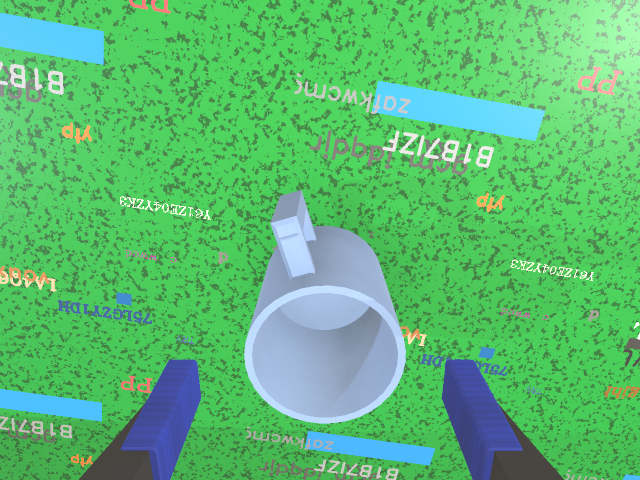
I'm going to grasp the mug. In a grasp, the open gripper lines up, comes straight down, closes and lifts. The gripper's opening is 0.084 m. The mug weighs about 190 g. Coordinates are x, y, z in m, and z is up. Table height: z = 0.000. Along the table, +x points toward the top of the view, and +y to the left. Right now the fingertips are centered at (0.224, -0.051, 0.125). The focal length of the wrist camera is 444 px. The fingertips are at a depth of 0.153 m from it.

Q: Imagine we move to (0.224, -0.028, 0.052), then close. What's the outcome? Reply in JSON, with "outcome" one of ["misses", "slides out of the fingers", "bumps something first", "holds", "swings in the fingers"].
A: {"outcome": "bumps something first"}

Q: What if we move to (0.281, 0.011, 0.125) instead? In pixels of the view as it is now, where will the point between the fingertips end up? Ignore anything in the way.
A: (118, 220)

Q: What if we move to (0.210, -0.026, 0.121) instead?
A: (254, 404)

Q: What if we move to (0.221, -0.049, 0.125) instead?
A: (316, 385)

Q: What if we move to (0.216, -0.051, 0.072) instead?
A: (321, 321)

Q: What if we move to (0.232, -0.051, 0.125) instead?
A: (321, 359)

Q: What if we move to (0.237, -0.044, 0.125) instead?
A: (301, 347)
